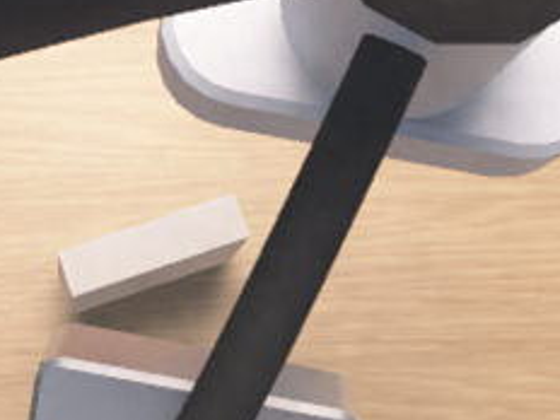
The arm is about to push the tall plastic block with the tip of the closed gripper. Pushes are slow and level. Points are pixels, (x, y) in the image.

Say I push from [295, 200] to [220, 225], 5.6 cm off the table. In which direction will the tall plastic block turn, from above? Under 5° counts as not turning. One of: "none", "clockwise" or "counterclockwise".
none
